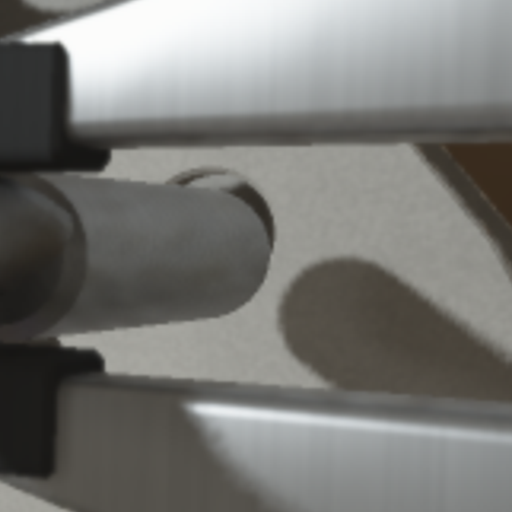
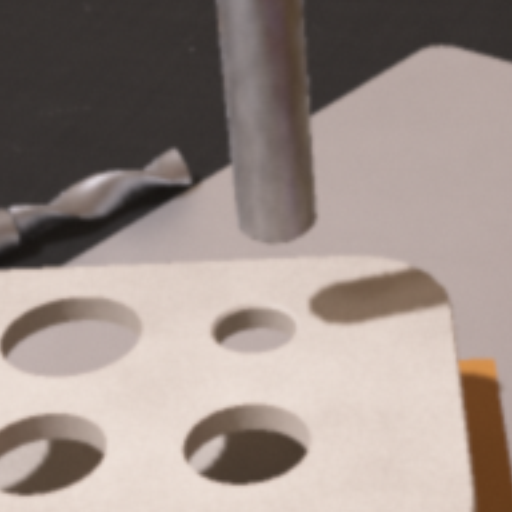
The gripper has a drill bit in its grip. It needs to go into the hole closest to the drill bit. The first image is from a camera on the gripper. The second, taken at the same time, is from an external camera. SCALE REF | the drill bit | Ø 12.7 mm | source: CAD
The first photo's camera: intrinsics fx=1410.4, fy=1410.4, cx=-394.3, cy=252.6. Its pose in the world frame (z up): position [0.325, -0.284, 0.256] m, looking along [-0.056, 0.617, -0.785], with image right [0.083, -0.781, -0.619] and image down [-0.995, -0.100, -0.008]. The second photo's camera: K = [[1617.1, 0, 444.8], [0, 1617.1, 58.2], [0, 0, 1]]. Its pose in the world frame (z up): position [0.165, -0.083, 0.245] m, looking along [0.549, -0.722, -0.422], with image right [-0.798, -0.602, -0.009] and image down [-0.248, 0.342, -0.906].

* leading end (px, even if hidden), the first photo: x=204, y=253
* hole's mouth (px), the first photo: x=207, y=233
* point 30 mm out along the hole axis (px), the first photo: x=115, y=227
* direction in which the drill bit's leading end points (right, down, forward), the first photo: [0.65, 0.00, 0.76]
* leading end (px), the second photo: x=277, y=226
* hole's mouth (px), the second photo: x=255, y=327
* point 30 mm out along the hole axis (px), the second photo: x=244, y=166
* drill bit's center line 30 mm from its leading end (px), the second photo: x=264, y=59
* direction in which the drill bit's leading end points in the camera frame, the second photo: [0.02, 0.89, 0.46]
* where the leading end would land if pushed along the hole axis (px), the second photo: x=283, y=317
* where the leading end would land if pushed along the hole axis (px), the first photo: x=251, y=254
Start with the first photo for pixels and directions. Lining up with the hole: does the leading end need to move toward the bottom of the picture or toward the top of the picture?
up
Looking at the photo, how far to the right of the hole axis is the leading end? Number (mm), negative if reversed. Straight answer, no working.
4.5
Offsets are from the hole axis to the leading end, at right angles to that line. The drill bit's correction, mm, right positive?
-4.5 mm
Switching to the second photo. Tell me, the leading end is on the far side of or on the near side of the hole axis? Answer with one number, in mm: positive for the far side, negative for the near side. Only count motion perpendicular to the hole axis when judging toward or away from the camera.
2.0
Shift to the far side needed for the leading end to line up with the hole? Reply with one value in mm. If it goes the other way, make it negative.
-2.0
